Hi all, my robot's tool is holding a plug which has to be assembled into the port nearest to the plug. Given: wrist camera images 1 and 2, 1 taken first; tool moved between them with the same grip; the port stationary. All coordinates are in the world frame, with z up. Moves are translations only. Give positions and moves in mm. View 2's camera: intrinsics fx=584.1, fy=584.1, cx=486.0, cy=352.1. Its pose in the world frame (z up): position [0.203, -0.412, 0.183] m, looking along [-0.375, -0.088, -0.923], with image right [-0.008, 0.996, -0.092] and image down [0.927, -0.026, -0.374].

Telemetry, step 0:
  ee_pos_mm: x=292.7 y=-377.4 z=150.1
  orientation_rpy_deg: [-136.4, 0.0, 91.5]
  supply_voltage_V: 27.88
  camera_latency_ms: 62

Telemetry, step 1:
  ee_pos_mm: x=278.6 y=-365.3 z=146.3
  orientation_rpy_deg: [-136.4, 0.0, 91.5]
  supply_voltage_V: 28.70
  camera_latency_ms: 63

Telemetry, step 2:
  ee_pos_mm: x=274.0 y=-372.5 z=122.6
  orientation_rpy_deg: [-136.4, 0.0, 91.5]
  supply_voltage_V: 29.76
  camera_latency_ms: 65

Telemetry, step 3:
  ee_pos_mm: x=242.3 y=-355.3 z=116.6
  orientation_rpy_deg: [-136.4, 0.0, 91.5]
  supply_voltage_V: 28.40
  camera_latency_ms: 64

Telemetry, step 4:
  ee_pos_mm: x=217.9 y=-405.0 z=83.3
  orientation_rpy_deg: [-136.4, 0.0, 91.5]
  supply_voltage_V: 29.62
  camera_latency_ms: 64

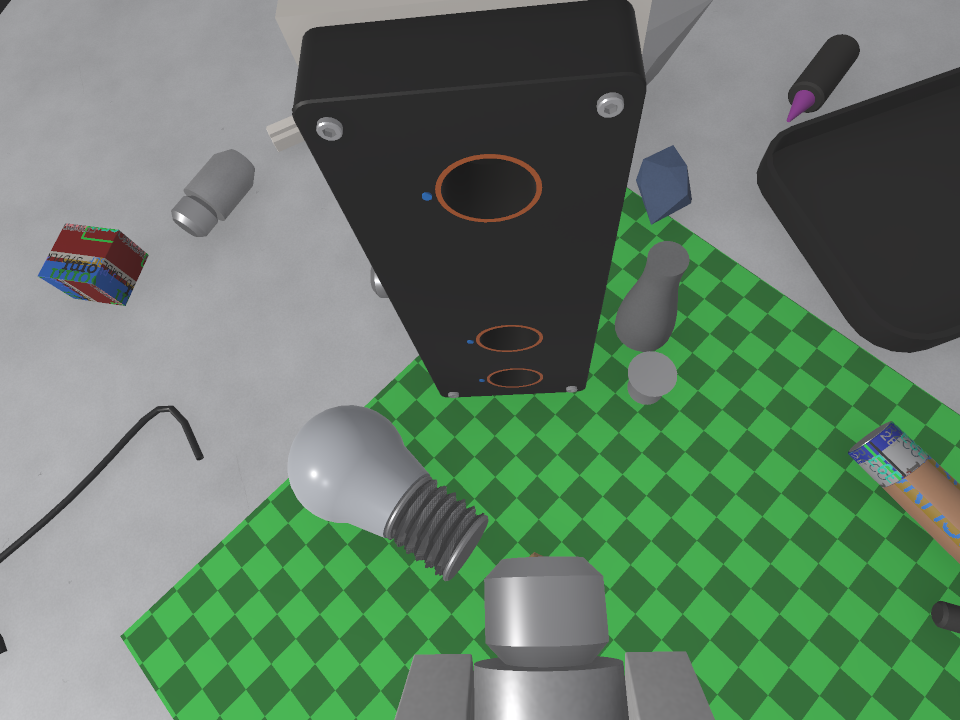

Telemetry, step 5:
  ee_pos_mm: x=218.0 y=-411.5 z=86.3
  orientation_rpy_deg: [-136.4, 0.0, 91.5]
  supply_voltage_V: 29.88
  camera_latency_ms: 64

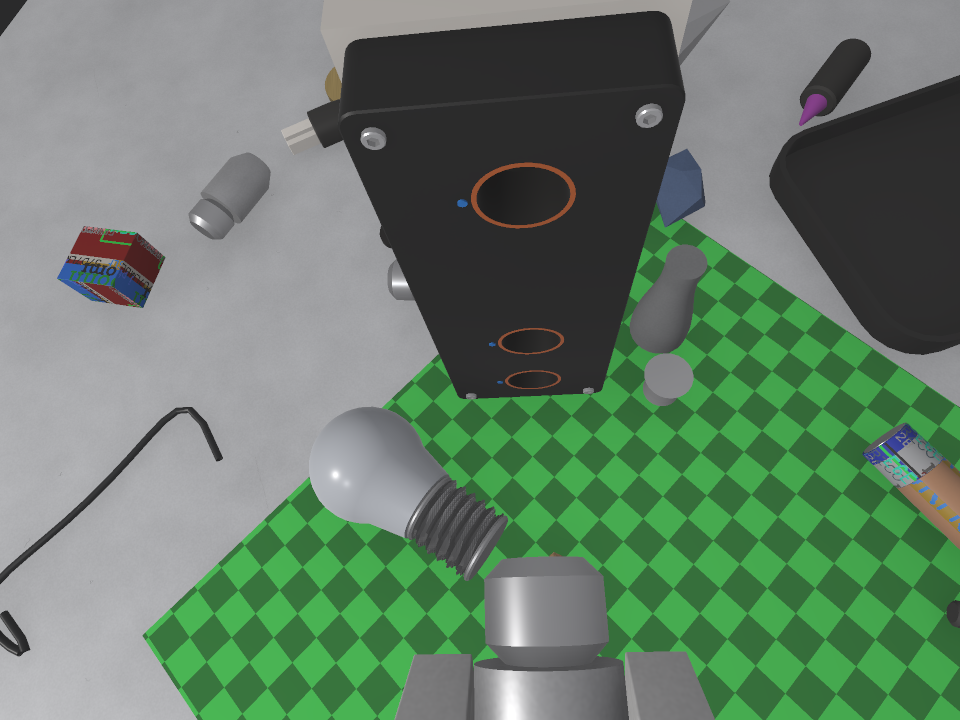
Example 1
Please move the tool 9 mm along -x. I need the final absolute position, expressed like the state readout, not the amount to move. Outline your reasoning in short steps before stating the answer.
Now at x=218.0 y=-411.5 z=86.3
Move by x=-9.0 y=0.0 z=0.0
x: 218.0 - 9.0 = 209.0
y: -411.5 + 0.0 = -411.5
z: 86.3 + 0.0 = 86.3
Answer: x=209.0 y=-411.5 z=86.3
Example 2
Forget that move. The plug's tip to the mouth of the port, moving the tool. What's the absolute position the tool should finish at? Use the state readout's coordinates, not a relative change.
x=151.1 y=-413.4 z=86.1
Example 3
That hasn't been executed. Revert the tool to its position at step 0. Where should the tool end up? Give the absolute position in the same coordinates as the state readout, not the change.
x=292.7 y=-377.4 z=150.1
